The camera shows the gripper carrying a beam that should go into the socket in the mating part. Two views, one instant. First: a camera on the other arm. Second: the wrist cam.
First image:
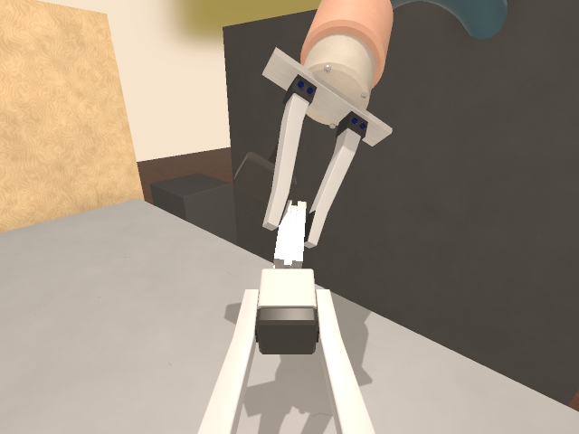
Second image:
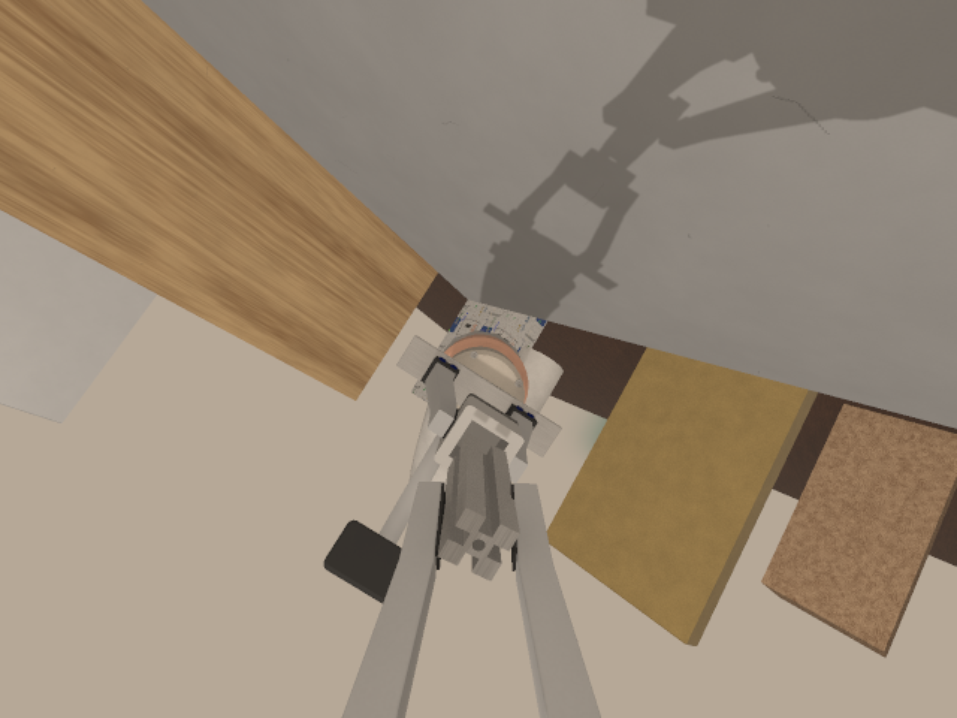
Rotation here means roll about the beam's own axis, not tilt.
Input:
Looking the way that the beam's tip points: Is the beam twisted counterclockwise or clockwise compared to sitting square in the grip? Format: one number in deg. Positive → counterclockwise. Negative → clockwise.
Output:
-27
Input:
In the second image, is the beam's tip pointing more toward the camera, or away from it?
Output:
away
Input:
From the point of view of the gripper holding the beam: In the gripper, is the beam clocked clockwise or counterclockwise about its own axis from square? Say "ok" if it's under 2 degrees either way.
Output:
clockwise
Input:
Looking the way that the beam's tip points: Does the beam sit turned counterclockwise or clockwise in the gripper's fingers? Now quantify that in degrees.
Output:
27 degrees clockwise
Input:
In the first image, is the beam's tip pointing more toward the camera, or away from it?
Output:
toward
